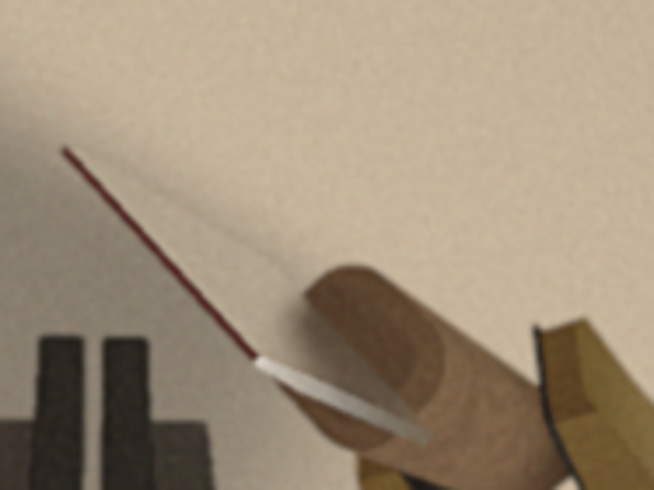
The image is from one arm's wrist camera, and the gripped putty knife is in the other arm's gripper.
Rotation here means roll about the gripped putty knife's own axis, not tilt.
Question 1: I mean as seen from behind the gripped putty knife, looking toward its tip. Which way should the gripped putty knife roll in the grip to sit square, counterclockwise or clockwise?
Counterclockwise
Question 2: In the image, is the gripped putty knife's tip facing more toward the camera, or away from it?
Toward
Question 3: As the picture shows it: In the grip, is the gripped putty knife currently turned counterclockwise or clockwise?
Counterclockwise
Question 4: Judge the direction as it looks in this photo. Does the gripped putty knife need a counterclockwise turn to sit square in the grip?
No
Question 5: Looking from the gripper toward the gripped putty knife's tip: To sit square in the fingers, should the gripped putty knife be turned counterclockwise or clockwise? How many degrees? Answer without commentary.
Counterclockwise, 29°
